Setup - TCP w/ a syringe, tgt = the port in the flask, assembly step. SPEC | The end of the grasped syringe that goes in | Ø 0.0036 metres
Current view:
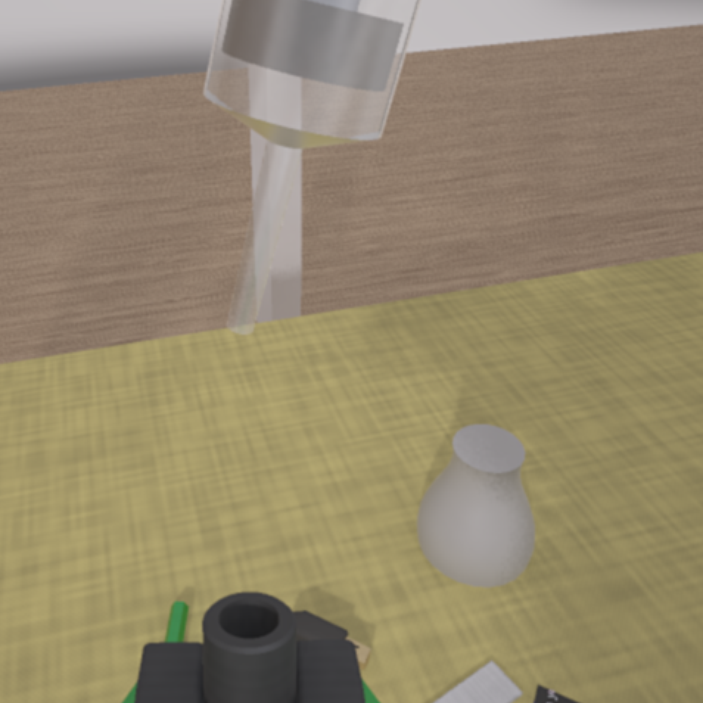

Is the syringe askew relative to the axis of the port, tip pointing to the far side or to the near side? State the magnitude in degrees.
11° to the far side
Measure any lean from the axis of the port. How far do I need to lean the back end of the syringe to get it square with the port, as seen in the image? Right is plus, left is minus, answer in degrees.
-13°
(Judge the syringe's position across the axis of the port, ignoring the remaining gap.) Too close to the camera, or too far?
Too far.
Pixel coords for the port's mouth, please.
x=249, y=618
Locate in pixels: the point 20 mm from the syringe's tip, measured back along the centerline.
x=284, y=147
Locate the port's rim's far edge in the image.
x=248, y=599
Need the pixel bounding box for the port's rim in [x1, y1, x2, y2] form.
[218, 599, 279, 638]
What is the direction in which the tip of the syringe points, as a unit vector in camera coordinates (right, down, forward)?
[-0.22, 0.91, 0.36]
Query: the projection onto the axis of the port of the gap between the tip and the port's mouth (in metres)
0.0312
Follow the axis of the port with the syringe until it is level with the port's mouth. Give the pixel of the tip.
x=242, y=589
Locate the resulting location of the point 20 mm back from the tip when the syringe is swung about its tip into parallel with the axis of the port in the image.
x=237, y=138
